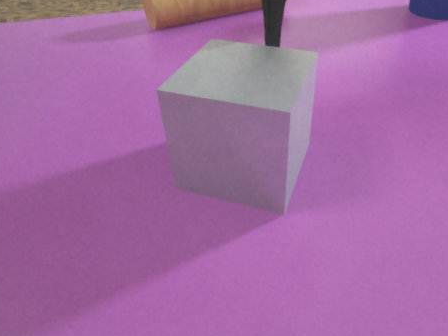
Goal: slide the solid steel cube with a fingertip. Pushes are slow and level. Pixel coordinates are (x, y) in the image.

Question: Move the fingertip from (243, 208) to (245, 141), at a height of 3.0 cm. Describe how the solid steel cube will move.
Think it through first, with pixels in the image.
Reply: In the image, it goes mostly up.
The center of mass is at (245, 121).
The push's line passes through the center of mass.
Pushing up, through the center of mass, slides it with almost no turn.
Answer: It slides along with almost no turn.
